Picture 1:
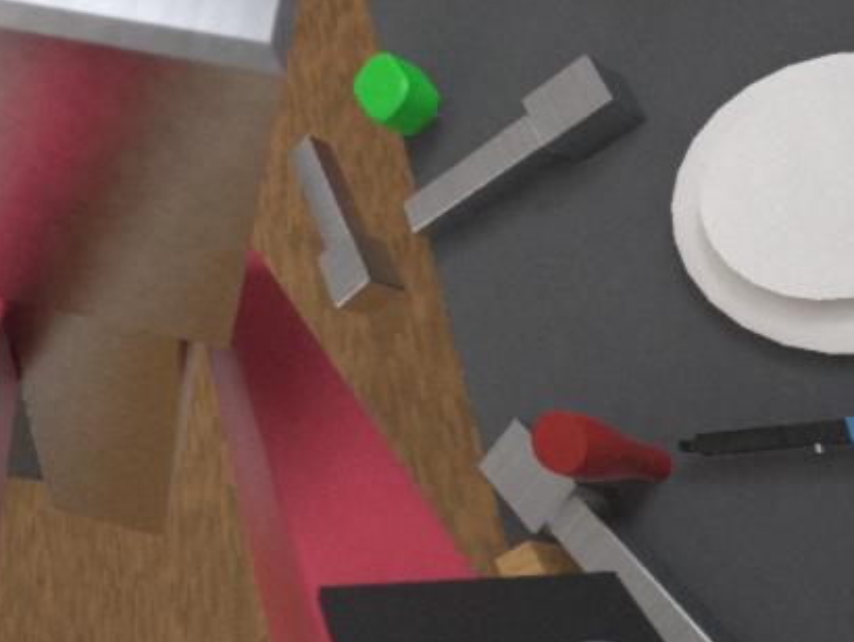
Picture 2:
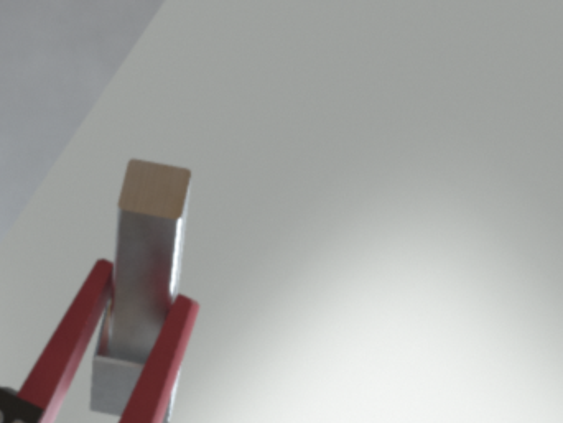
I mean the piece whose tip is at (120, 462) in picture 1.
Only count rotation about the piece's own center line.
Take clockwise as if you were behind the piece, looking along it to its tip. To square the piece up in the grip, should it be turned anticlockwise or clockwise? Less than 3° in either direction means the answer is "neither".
Anticlockwise

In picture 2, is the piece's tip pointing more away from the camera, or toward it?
Toward
